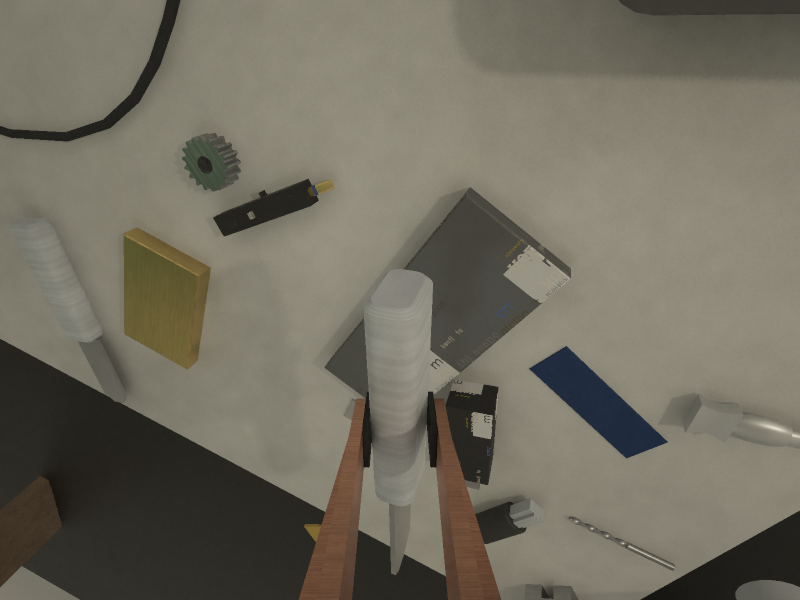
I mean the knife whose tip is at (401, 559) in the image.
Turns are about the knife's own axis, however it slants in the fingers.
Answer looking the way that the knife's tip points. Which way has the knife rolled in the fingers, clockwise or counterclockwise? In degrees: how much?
Clockwise, 18 degrees

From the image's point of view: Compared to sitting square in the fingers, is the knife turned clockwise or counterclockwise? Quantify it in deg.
Clockwise, 18 degrees
